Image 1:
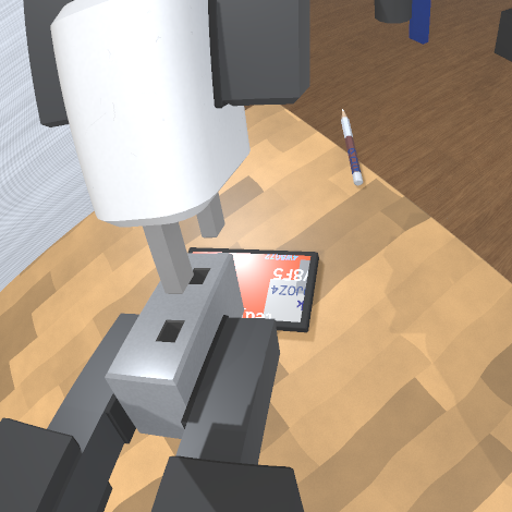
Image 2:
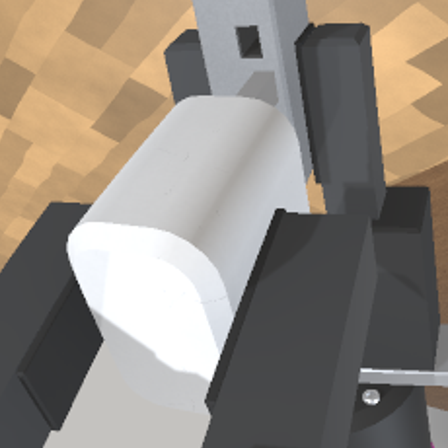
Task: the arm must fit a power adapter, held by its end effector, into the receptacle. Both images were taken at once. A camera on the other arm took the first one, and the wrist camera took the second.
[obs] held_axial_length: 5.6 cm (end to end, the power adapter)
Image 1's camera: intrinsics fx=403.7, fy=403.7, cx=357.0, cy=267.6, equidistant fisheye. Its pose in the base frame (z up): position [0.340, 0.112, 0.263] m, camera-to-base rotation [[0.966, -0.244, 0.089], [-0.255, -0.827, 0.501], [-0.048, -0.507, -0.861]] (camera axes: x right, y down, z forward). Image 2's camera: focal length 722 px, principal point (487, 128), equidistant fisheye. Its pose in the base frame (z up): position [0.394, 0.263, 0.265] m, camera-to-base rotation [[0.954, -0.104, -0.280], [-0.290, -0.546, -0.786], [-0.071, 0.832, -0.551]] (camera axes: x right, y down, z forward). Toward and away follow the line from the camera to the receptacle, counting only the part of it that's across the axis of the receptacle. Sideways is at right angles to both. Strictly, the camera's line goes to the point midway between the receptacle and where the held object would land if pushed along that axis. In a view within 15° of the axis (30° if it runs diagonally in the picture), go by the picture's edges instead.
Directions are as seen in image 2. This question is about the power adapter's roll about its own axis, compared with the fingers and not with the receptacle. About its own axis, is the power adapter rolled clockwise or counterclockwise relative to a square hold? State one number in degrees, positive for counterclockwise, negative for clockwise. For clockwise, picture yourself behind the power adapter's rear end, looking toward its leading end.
0

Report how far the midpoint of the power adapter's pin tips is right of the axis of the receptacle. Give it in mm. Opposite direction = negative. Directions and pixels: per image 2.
8.1

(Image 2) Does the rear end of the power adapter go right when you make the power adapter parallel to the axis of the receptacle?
yes

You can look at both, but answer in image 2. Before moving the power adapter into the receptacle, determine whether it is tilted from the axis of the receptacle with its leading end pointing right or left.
right

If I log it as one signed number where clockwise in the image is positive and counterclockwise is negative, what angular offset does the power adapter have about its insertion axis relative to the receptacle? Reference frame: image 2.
2°

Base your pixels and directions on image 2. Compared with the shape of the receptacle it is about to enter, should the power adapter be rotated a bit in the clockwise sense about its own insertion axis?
No

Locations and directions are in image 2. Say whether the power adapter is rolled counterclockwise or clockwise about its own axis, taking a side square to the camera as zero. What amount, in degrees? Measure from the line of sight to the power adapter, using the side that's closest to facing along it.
35° counterclockwise
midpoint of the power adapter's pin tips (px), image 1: (198, 256)
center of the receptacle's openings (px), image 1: (185, 301)
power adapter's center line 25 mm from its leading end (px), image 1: (172, 148)
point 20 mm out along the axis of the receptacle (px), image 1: (165, 231)
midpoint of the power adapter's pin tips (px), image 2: (275, 134)
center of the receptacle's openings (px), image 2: (257, 88)
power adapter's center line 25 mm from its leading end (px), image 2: (230, 209)
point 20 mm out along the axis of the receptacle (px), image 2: (226, 137)
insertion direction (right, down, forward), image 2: [0.04, -0.52, 0.85]
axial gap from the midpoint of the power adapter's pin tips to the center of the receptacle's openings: 14.9 mm
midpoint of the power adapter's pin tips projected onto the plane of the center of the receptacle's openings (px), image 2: (294, 97)
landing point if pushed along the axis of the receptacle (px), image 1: (212, 308)

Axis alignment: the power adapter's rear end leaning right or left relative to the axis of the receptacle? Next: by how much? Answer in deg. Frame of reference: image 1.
2° left
